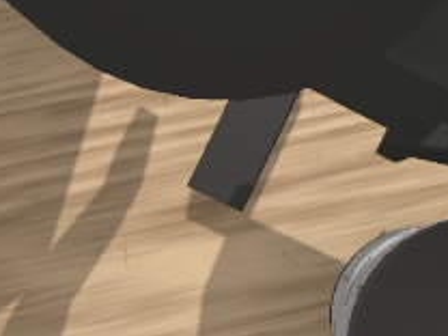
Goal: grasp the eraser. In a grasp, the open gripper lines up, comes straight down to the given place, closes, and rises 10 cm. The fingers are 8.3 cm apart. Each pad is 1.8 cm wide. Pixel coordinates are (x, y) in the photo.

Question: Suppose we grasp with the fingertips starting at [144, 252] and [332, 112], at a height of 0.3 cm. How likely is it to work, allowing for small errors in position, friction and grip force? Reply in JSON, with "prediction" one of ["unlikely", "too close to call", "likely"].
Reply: {"prediction": "too close to call"}
